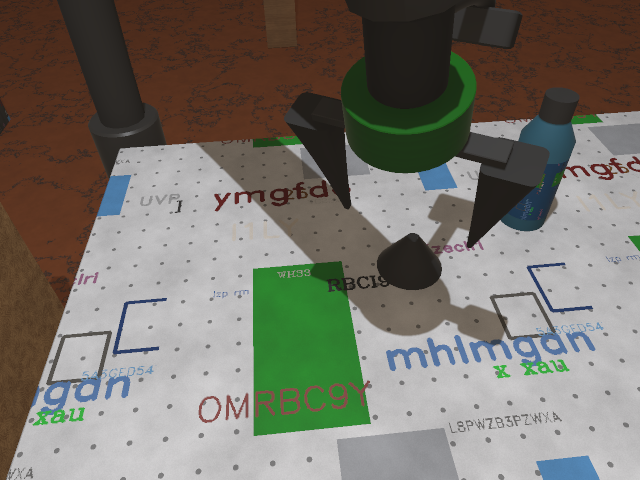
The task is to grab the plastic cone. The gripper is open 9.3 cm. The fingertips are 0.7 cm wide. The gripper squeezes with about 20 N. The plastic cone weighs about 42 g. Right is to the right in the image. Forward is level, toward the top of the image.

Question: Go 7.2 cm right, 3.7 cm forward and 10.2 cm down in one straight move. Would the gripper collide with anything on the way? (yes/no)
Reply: yes
